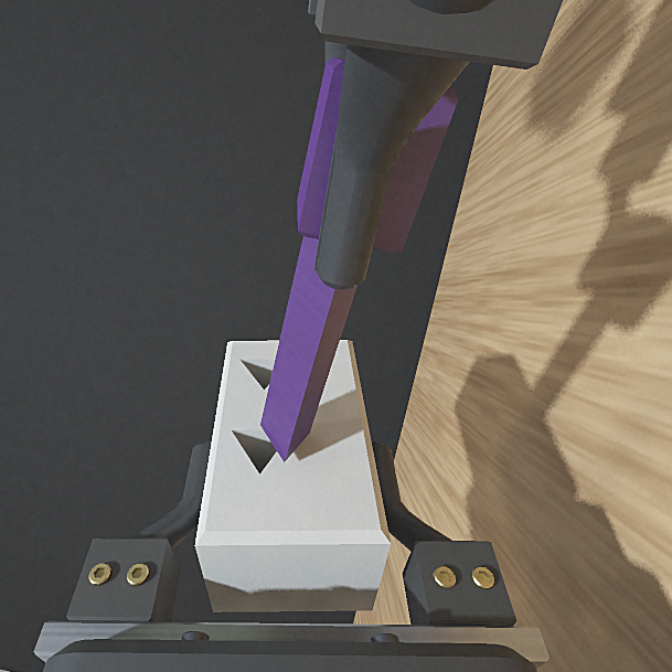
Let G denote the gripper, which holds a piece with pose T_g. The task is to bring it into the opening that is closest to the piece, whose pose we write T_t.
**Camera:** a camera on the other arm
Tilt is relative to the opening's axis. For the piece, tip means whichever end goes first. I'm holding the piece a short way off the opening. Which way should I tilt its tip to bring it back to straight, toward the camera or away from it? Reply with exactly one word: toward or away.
away
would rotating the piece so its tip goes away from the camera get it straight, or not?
yes
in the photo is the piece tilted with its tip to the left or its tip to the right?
left
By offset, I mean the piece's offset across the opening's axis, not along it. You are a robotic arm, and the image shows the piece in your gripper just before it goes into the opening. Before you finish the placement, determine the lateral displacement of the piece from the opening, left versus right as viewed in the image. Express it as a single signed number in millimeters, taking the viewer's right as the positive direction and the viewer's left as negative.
+6 mm
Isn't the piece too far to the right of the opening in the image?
Yes
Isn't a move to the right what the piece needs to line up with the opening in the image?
No
